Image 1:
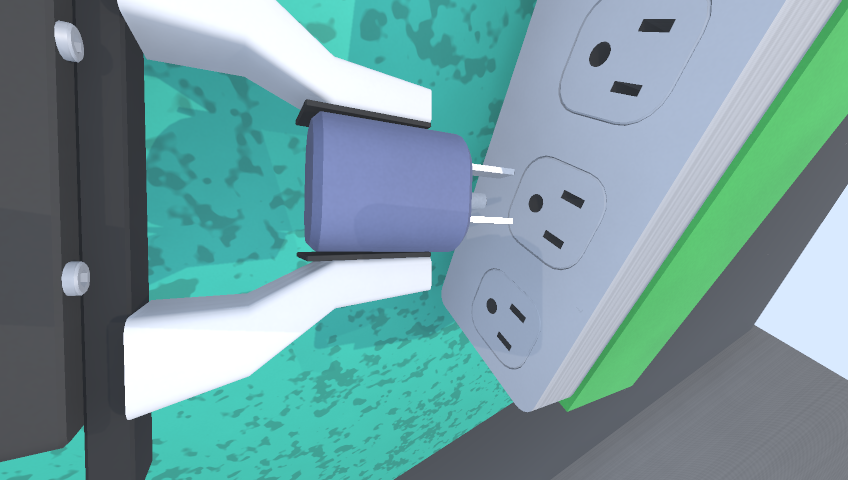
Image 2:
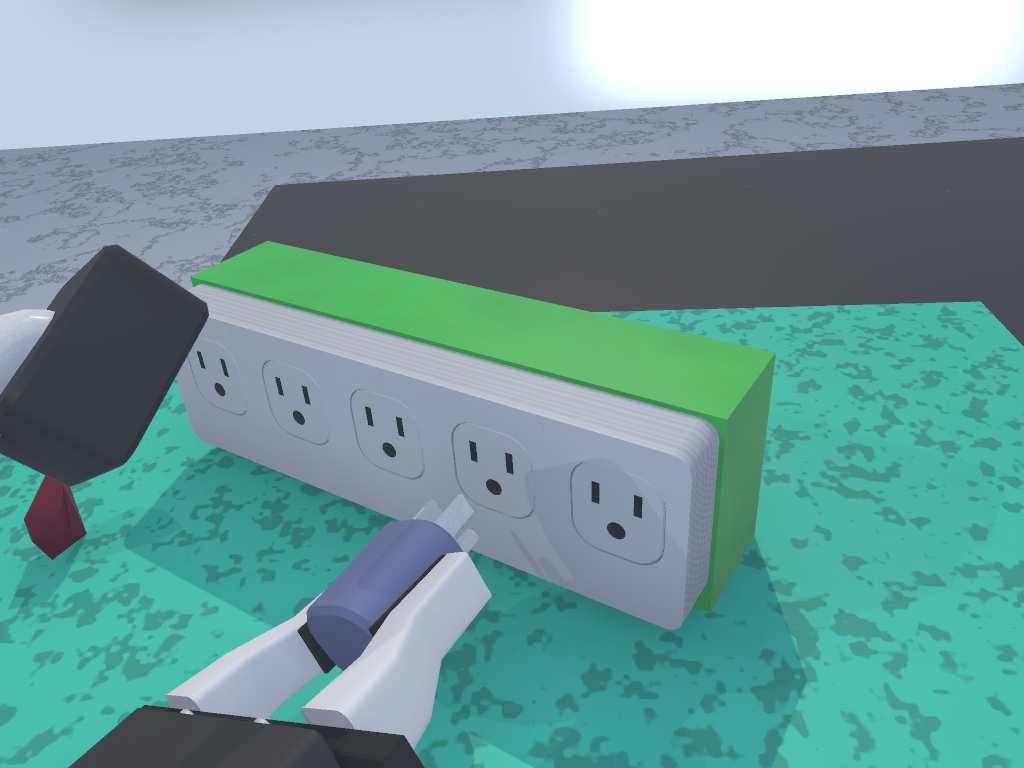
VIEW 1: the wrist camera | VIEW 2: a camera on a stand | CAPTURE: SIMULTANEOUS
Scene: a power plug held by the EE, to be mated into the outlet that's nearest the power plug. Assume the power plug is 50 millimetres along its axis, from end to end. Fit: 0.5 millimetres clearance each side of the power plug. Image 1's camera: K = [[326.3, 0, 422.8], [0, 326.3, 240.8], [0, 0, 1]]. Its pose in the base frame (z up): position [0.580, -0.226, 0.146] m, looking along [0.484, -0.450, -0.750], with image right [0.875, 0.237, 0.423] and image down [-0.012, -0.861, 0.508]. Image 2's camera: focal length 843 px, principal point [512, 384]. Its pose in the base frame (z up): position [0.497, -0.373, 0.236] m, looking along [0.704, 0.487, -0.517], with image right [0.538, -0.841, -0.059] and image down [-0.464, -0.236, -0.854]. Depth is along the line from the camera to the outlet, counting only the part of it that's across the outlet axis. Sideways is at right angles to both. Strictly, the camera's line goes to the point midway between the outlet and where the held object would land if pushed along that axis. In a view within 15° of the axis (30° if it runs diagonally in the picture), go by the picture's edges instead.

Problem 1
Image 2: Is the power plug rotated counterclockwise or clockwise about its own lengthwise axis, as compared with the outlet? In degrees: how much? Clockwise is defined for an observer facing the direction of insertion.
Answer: counterclockwise, 29°
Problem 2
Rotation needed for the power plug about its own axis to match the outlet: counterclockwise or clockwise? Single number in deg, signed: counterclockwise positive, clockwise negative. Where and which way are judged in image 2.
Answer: -29
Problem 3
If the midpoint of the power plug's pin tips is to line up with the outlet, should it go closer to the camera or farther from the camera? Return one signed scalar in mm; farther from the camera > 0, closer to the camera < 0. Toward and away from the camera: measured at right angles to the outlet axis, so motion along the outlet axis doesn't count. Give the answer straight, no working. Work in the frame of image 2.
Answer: -4.9
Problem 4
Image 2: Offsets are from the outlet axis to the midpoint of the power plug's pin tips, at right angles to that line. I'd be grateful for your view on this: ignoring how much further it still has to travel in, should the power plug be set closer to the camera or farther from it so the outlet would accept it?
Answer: closer
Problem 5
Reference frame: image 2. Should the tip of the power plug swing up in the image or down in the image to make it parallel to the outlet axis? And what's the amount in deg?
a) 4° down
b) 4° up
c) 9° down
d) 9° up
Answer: a
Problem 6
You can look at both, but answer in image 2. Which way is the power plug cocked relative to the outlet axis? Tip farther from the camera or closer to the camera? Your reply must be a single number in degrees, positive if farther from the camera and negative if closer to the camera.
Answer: -4
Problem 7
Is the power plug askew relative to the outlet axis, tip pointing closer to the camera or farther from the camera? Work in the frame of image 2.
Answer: closer
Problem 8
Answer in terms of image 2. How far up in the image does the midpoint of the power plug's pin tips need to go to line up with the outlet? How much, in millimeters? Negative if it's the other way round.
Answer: 3.5
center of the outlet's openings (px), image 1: [549, 211]
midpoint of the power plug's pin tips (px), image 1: [495, 199]
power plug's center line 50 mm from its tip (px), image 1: [308, 184]
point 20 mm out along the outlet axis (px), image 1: [497, 209]
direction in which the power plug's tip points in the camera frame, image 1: [0.92, 0.02, 0.40]
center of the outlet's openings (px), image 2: [492, 471]
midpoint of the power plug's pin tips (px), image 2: [462, 518]
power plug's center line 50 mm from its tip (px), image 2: [351, 650]
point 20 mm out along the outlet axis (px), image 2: [452, 509]
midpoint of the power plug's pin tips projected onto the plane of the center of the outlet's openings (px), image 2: [493, 487]
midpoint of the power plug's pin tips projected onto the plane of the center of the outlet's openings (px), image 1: [535, 202]
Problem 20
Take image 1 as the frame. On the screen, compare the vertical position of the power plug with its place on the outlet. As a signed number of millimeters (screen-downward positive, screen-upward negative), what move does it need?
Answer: +2.6 mm
